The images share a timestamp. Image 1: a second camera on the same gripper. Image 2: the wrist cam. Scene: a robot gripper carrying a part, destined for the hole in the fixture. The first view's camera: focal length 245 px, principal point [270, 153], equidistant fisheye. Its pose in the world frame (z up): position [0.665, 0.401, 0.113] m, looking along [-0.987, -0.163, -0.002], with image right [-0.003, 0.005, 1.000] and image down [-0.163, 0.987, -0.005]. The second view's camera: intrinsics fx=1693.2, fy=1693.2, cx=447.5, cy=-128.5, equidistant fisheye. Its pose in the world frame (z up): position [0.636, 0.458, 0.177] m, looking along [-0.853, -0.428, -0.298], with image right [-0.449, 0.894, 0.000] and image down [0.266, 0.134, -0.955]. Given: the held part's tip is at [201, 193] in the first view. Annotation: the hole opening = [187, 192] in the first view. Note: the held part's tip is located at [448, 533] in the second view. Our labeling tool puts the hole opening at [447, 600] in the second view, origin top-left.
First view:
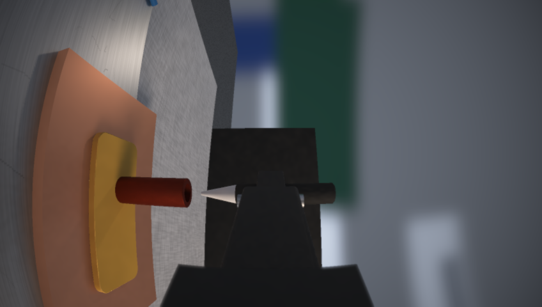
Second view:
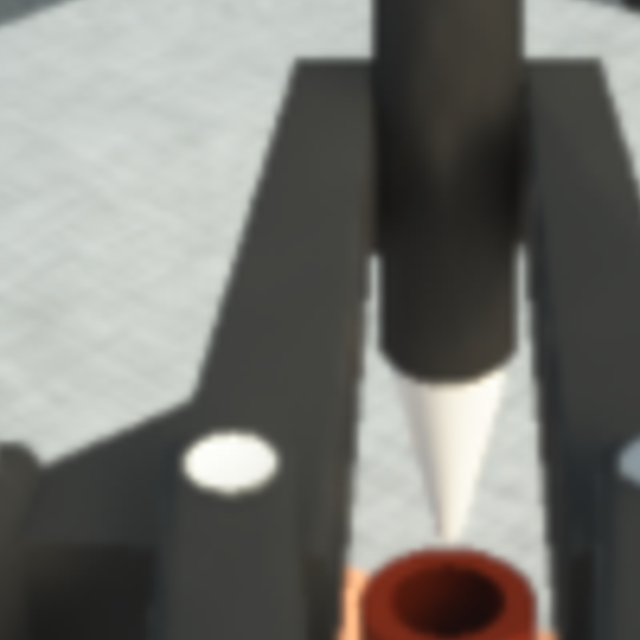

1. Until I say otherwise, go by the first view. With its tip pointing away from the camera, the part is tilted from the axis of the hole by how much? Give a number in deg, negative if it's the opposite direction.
0
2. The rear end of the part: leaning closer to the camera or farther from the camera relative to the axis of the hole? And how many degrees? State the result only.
0°
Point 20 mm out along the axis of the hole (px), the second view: [447, 442]
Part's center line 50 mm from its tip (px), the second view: [447, 59]
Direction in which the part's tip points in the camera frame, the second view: [0.00, 0.95, 0.30]
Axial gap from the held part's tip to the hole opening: 8.9 mm
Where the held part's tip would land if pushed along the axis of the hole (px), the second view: [448, 601]
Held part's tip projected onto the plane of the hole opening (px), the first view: [187, 193]
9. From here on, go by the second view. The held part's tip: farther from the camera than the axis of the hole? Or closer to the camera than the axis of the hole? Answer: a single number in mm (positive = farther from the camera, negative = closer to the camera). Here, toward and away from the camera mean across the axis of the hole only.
0.0
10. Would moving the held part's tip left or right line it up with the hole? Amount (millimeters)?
0.0 mm
